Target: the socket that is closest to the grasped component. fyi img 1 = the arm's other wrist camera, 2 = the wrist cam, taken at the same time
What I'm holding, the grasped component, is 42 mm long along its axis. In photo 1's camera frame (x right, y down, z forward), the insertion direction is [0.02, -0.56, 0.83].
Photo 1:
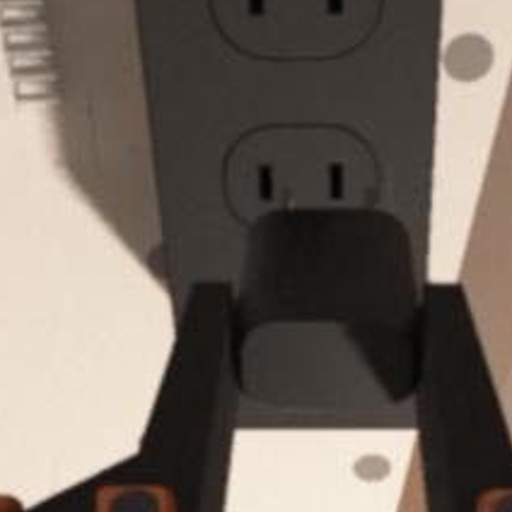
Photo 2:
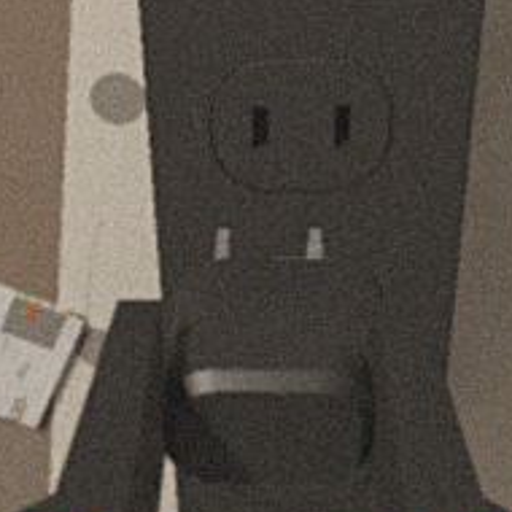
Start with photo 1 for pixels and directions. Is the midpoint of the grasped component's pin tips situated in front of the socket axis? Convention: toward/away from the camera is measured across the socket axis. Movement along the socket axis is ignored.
Yes

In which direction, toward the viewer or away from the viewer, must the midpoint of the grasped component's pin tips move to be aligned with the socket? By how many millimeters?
8 mm away

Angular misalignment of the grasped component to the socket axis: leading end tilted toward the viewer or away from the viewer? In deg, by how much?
0°

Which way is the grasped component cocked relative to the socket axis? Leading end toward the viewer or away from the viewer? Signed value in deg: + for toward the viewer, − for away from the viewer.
0

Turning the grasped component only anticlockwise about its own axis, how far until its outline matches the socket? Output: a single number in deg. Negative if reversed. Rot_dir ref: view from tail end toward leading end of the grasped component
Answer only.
1

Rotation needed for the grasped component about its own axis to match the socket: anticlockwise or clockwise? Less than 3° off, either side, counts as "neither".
neither
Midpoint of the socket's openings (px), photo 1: (300, 182)
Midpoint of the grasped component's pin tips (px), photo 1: (327, 203)
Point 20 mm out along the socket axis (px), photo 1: (297, 238)
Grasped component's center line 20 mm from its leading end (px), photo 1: (327, 271)
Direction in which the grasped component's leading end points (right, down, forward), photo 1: [0.02, -0.56, 0.83]
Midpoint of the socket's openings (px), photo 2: (301, 127)
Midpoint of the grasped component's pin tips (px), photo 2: (269, 247)
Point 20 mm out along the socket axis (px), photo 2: (304, 187)
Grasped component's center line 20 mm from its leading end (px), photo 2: (268, 327)
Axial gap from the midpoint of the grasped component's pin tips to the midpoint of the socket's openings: 23 mm
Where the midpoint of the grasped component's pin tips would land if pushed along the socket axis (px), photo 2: (269, 174)
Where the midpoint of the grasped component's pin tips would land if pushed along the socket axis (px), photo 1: (328, 141)

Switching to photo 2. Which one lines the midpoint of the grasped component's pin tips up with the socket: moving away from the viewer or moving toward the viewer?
Toward

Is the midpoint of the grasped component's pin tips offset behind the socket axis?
Yes
